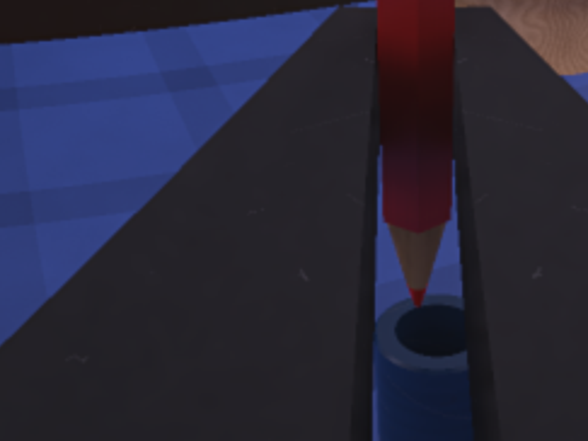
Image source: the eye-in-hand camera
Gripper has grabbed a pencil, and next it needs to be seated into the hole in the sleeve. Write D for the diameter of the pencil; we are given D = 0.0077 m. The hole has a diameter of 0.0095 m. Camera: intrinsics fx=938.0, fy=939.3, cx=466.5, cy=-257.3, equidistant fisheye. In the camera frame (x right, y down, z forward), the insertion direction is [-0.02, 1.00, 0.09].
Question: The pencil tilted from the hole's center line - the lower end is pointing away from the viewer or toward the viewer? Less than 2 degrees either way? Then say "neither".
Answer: away

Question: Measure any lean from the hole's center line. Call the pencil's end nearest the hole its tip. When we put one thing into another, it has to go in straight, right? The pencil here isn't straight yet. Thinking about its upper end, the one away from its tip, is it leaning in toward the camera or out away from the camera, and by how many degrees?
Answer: In toward the camera, 6 degrees.
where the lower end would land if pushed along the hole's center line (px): (418, 344)
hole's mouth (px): (437, 329)
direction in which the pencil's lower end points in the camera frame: [-0.02, 0.98, 0.20]
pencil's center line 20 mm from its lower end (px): (415, 162)
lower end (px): (417, 304)
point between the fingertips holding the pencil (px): (414, 53)

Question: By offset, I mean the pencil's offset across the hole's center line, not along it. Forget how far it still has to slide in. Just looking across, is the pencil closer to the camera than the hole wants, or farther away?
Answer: closer

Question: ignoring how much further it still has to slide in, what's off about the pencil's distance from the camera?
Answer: it's too close

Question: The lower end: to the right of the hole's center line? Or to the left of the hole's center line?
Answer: left

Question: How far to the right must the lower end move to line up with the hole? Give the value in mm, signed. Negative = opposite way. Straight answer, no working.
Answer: 2.1
